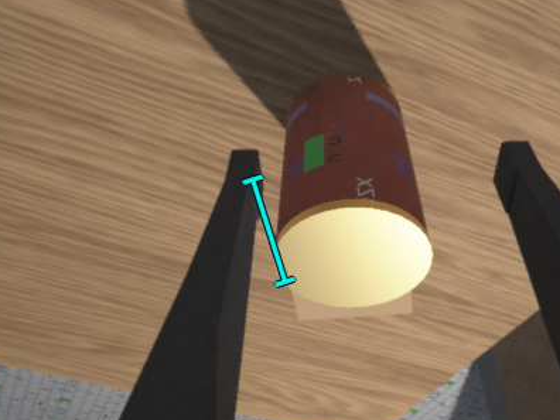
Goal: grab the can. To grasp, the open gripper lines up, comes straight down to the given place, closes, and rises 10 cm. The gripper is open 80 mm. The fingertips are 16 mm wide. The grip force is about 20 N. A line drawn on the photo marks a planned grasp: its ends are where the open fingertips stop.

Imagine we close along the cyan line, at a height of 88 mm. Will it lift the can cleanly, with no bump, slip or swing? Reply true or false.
false
